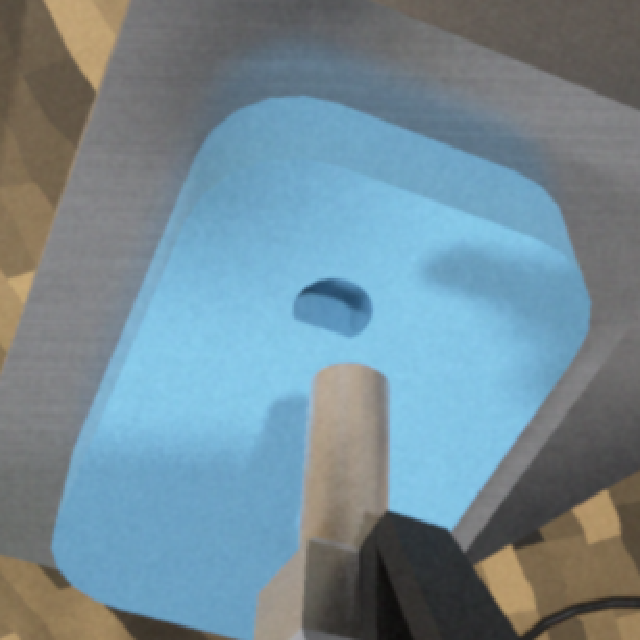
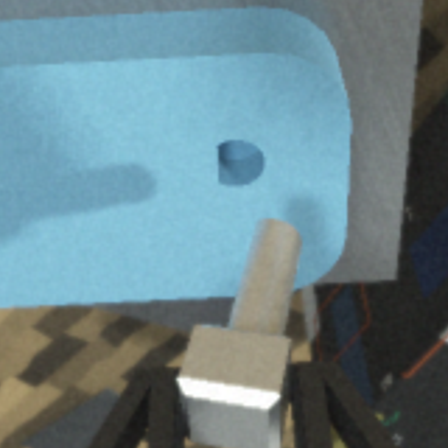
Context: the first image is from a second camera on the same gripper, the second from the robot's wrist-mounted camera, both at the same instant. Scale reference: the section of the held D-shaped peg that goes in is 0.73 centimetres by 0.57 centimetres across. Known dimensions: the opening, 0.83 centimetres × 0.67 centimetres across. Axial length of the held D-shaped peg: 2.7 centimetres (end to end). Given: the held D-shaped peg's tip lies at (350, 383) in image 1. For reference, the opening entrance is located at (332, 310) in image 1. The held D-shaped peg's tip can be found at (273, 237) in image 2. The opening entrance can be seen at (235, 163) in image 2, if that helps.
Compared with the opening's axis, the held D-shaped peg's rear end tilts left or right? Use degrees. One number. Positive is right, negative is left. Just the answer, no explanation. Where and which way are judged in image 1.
-4

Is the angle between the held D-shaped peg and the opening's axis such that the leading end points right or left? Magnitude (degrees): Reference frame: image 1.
Right, 4°

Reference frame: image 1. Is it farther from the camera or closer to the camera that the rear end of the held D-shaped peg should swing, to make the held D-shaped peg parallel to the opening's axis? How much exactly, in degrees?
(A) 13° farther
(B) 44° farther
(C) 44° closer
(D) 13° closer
D

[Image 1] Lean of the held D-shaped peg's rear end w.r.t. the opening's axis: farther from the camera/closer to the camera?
Farther

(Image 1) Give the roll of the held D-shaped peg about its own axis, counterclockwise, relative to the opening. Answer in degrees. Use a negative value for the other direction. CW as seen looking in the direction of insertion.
-1

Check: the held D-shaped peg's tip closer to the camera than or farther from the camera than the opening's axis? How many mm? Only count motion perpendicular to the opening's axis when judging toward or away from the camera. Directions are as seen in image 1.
Closer, 4 mm

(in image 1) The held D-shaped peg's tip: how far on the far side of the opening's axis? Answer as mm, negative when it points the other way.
-4

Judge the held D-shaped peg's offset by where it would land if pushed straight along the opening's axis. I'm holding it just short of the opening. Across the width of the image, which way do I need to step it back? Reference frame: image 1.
To the left.

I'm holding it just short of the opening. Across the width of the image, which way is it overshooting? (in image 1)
To the right.

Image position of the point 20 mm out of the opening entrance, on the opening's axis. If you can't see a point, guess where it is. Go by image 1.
(336, 445)

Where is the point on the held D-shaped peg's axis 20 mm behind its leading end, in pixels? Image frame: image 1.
(341, 589)

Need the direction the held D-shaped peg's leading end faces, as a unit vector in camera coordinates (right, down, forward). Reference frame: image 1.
[0.04, -0.75, 0.66]

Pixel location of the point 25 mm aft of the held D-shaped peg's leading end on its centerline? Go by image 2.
(232, 406)

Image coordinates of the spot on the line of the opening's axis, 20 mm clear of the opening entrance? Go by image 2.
(241, 262)

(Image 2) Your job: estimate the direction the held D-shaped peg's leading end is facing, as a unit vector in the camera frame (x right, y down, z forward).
[0.21, -0.60, 0.77]

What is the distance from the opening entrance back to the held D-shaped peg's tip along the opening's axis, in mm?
16 mm

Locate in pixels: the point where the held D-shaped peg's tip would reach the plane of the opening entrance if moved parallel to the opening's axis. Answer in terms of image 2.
(266, 159)

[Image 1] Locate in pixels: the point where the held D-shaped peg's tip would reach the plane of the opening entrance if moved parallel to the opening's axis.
(345, 278)

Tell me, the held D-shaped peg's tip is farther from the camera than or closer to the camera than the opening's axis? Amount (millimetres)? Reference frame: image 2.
0 mm
